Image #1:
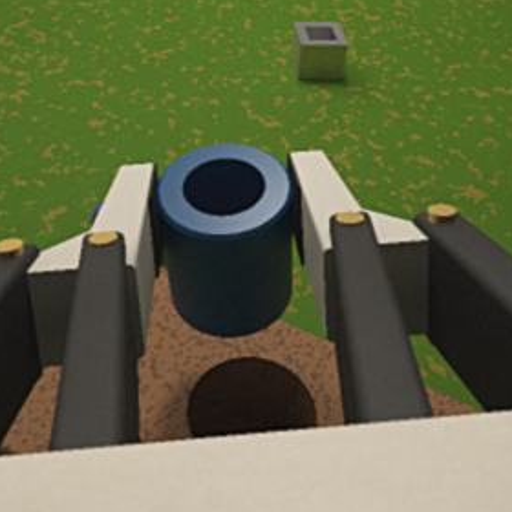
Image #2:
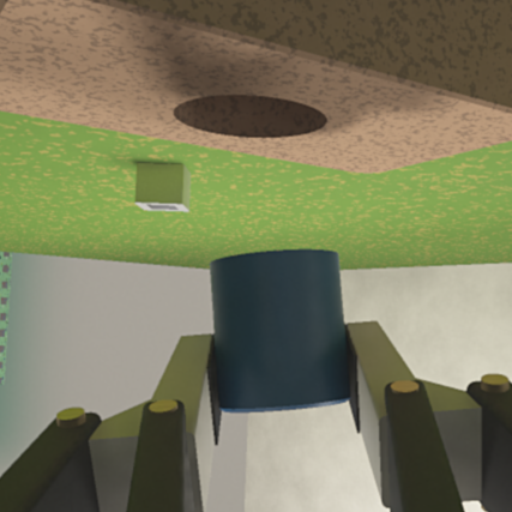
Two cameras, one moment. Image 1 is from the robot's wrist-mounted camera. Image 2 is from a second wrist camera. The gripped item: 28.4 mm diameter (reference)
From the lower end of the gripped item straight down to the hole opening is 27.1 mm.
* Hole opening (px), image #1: (252, 411)
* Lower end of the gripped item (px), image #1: (231, 285)
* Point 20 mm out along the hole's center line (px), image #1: (258, 358)
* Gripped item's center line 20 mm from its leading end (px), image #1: (227, 225)
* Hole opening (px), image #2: (250, 118)
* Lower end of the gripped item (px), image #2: (274, 259)
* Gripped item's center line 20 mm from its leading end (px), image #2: (281, 350)
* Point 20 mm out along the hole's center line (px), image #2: (246, 217)
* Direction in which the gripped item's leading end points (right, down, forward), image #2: [-0.08, -0.99, 0.11]
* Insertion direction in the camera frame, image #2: [0.03, -1.00, 0.07]
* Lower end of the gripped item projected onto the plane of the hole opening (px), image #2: (278, 138)
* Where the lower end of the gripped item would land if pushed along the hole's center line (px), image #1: (225, 359)

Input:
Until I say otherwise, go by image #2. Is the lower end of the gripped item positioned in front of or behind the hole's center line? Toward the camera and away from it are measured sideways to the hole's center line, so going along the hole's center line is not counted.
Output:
Behind

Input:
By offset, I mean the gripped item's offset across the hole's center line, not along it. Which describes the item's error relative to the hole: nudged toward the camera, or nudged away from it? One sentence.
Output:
It's nudged away from the camera.

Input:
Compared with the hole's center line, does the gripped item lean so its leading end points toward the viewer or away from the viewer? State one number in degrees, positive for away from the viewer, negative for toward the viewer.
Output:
+3

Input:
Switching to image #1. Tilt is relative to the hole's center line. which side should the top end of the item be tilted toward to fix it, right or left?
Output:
right

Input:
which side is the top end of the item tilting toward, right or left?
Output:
left

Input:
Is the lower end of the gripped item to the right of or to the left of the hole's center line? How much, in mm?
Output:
7.9 mm left

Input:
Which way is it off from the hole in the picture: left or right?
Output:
Left

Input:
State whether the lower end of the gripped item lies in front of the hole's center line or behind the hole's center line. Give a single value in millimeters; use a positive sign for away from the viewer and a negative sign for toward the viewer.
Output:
+13.6

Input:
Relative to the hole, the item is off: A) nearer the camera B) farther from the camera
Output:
B
